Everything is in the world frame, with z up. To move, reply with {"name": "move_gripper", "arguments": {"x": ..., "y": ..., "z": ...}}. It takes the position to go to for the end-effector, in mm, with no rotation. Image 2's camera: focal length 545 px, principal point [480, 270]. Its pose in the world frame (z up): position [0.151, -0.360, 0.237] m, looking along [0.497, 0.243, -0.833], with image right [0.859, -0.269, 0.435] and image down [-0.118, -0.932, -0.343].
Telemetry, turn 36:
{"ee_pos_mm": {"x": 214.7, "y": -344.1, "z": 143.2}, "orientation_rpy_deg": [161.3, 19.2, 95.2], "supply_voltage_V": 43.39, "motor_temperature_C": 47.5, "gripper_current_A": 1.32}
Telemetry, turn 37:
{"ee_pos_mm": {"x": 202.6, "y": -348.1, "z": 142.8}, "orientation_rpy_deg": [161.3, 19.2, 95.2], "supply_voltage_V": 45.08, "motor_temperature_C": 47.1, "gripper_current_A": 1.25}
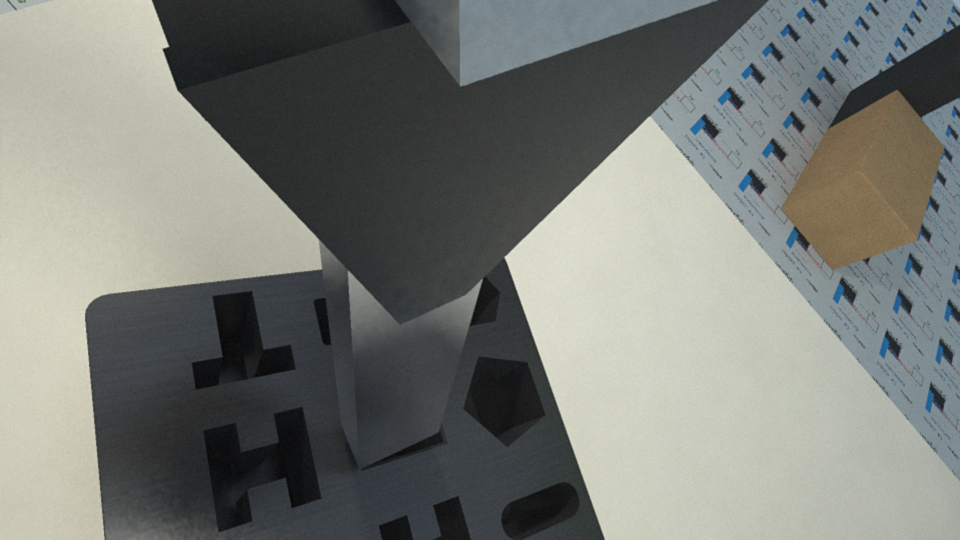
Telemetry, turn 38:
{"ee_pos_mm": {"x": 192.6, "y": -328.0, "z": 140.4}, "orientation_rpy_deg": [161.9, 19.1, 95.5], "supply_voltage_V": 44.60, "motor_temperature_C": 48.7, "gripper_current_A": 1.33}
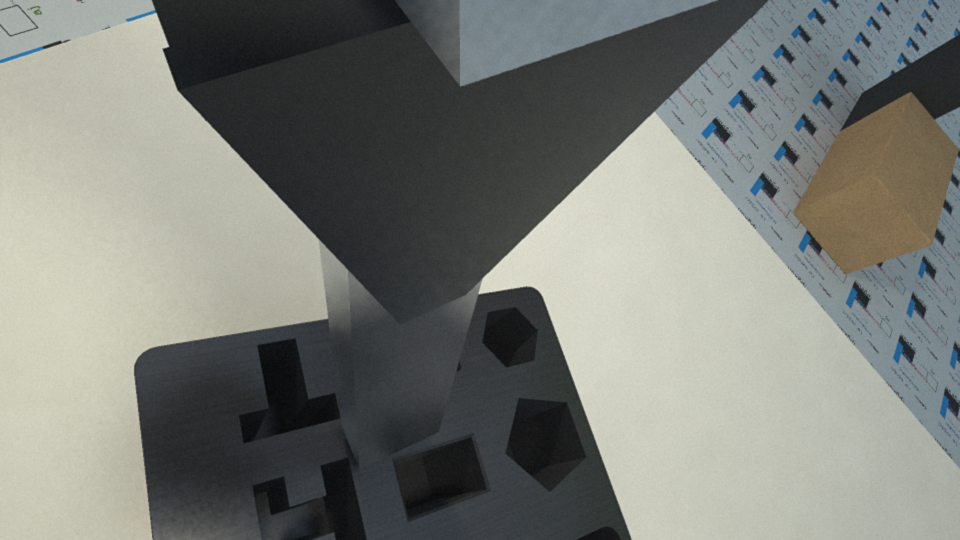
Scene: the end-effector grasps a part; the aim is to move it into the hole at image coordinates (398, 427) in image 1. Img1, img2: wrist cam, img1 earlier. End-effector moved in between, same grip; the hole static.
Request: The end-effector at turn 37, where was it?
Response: {"x": 202.6, "y": -348.1, "z": 142.8}
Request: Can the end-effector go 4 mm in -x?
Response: {"name": "move_gripper", "arguments": {"x": 188.6, "y": -328.0, "z": 140.4}}
